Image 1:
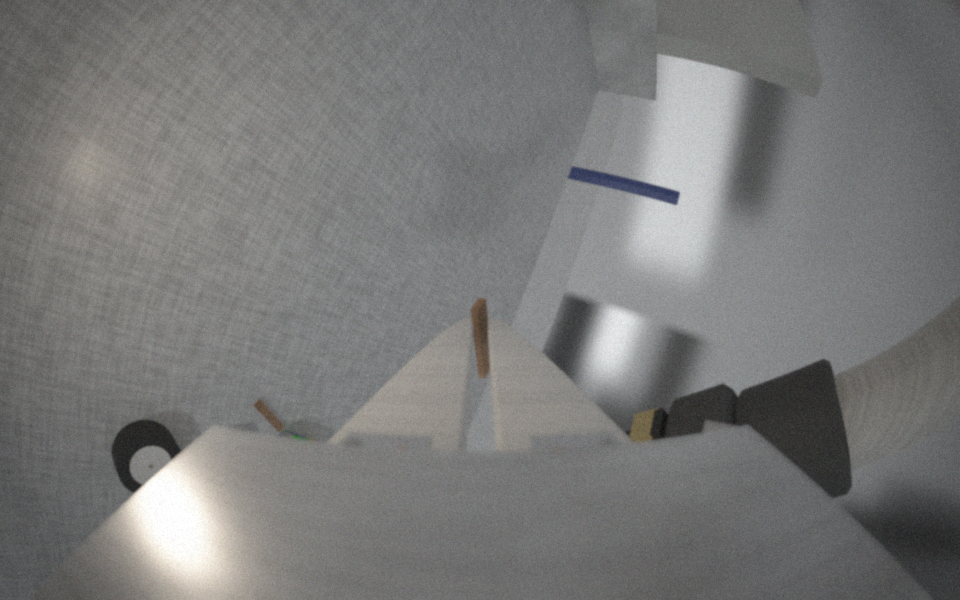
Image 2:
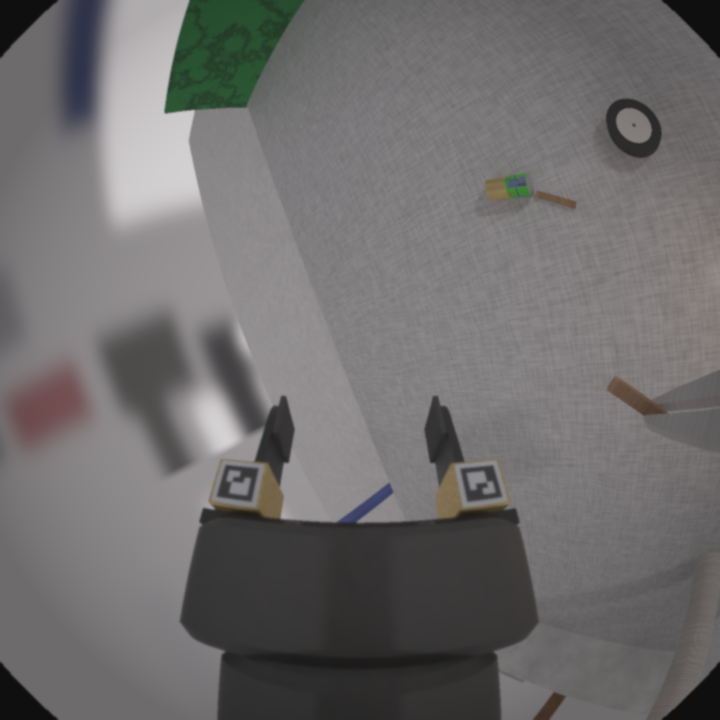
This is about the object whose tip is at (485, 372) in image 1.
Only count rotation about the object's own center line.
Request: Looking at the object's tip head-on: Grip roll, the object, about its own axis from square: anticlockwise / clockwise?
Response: Anticlockwise
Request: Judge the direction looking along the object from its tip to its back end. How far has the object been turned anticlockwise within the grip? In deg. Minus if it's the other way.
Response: 27.4
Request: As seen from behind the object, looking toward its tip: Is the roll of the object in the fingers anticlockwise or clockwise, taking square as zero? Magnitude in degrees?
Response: 27.4° clockwise
